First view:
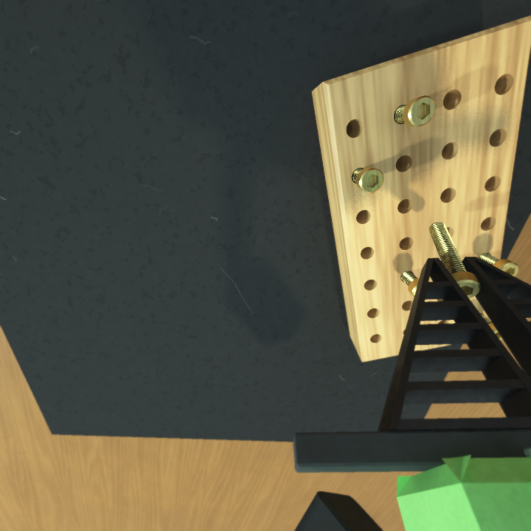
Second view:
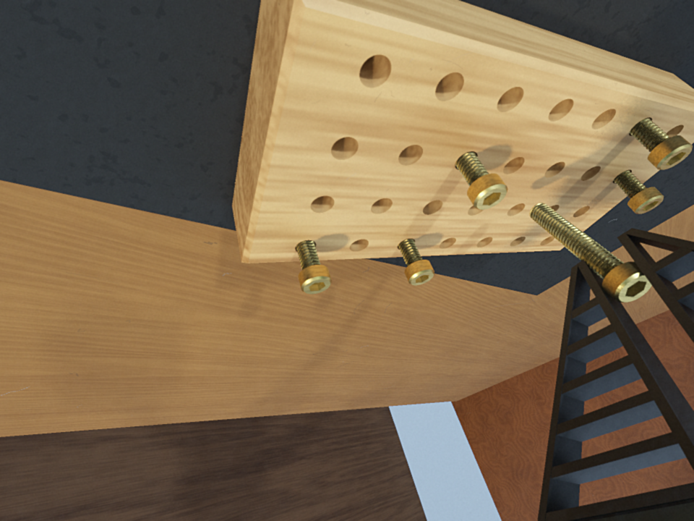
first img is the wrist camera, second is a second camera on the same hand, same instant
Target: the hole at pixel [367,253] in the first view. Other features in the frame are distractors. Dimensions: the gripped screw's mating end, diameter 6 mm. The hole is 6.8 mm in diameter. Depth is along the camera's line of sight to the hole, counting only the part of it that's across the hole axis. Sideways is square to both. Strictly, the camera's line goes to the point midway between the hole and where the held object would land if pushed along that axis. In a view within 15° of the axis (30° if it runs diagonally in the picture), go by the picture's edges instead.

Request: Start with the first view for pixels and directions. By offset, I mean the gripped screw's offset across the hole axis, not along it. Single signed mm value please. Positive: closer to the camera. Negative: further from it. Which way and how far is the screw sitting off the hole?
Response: -9.9

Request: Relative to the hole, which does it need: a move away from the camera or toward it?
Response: toward

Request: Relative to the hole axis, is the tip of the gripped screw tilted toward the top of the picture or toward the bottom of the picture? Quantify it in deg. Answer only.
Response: up, 21°

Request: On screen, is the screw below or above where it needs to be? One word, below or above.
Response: above

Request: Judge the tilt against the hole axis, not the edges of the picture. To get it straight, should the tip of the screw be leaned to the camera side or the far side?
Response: Lean it 3° to the camera side.
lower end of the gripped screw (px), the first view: (436, 227)
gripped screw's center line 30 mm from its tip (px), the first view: (456, 274)
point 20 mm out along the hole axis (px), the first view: (384, 271)
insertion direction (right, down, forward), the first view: [-0.01, -0.44, 0.90]
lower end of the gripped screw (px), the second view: (537, 210)
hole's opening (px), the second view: (560, 110)
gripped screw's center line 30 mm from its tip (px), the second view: (609, 267)
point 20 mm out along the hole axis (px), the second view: (609, 160)
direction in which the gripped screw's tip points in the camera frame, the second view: [-0.19, -0.58, 0.79]
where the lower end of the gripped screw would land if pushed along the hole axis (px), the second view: (519, 186)
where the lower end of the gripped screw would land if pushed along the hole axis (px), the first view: (422, 220)

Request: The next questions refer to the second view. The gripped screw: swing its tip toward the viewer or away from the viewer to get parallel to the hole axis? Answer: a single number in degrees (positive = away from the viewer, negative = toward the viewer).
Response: -18

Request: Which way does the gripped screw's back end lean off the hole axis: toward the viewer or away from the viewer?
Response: toward

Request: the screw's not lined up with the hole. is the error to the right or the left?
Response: to the left

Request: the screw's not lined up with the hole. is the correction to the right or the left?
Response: to the right
